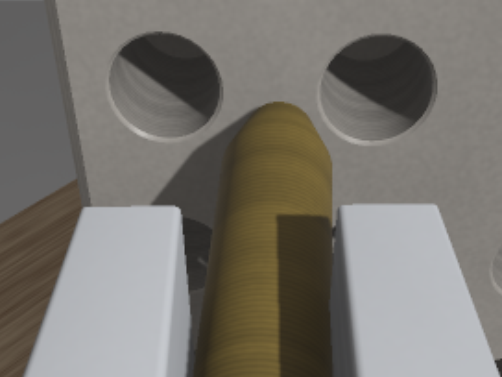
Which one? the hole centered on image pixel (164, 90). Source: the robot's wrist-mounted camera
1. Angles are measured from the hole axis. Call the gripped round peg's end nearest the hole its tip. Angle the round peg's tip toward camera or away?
away
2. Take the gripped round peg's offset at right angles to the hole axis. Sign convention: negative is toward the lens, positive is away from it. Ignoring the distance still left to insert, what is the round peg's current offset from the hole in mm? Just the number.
2
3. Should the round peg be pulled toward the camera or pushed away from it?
pulled
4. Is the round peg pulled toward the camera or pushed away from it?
pushed
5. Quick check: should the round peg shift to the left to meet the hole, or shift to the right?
It should shift to the left.
